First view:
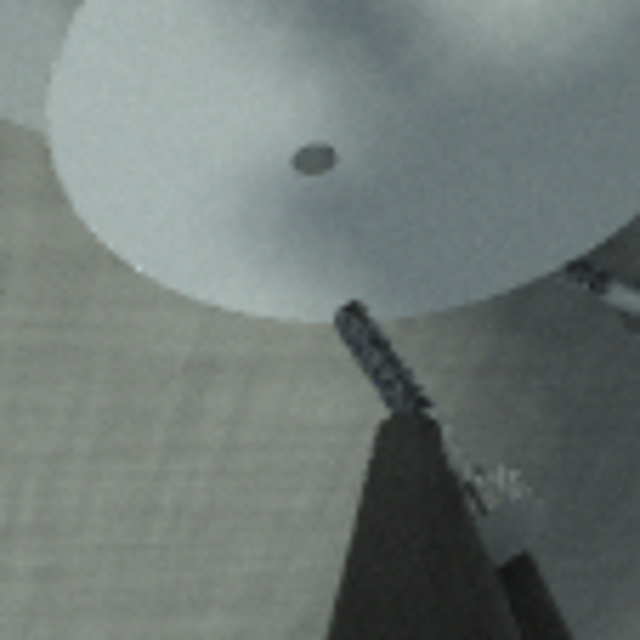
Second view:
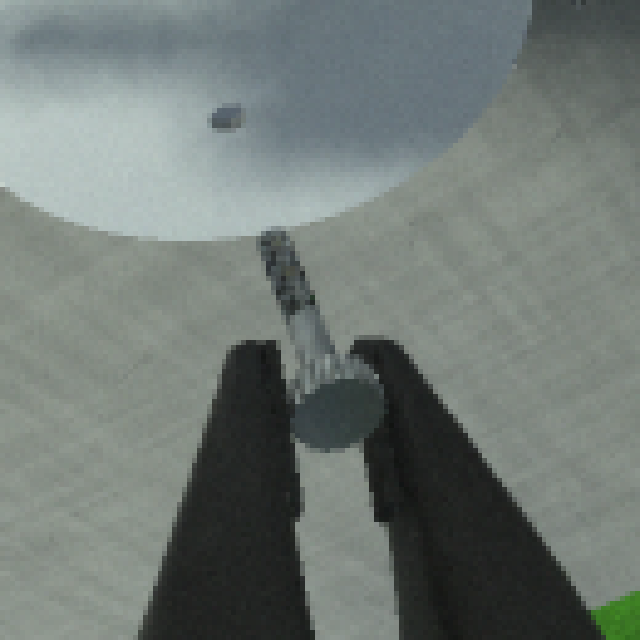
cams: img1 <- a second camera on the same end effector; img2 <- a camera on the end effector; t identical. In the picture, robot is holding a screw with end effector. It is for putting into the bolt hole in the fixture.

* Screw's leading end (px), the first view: (350, 315)
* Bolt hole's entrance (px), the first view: (314, 159)
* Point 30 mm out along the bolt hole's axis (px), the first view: (359, 403)
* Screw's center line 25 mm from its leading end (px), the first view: (471, 497)
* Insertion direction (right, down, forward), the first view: [-0.01, -0.82, 0.57]
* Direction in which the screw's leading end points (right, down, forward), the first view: [-0.26, -0.63, 0.73]
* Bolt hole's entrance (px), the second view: (228, 118)
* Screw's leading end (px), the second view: (273, 241)
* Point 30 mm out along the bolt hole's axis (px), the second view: (272, 324)
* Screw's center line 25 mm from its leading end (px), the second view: (327, 383)
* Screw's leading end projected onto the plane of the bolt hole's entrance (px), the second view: (244, 119)
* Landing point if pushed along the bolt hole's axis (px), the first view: (322, 171)

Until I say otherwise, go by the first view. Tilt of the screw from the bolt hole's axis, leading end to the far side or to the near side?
Far side

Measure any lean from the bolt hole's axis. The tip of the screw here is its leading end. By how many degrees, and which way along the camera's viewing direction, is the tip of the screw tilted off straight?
9° away from the camera

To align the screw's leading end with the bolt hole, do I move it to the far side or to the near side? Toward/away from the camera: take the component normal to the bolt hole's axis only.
Near side

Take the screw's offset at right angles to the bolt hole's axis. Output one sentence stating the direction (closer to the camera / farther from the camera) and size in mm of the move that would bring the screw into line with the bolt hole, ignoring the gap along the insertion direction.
Move it 2.1 mm closer to the camera.

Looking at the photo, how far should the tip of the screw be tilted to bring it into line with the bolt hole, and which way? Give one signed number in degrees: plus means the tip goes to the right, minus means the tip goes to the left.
18°

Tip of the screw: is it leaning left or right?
Left.
